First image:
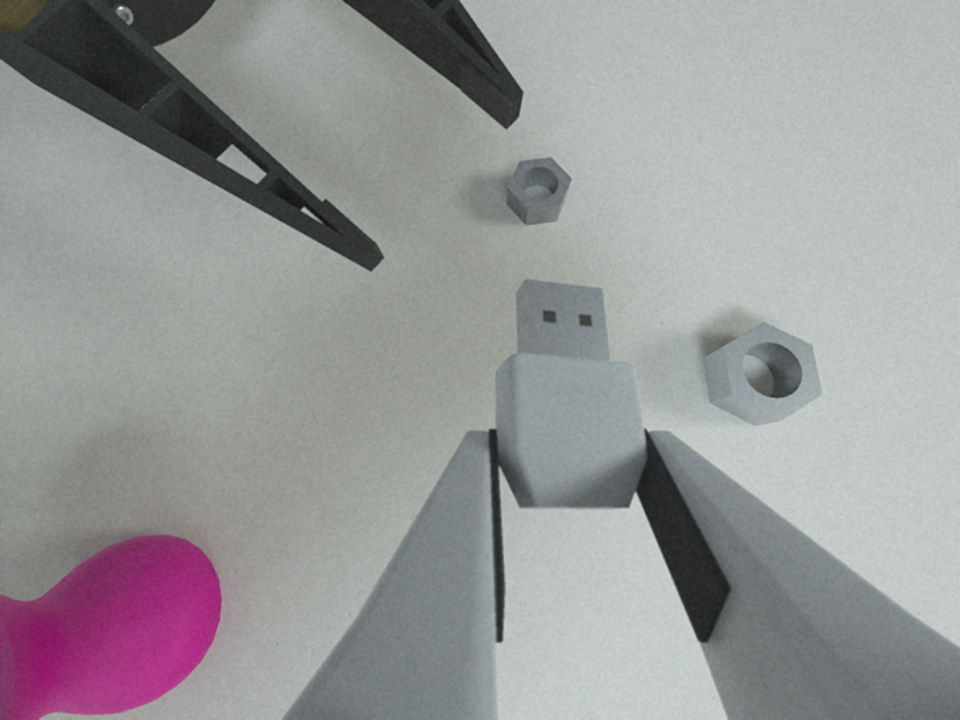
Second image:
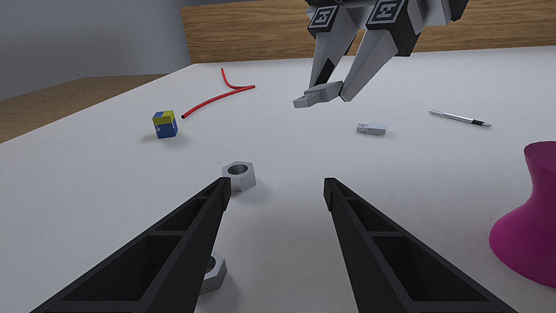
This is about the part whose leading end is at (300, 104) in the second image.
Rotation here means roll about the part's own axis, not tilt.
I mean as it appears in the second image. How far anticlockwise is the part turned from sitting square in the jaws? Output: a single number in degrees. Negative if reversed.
+13.1
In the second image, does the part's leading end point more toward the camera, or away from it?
toward
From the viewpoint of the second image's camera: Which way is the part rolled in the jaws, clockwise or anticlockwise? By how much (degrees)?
13.1° anticlockwise
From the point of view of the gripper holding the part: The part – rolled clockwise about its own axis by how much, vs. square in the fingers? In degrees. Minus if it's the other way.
+13.1
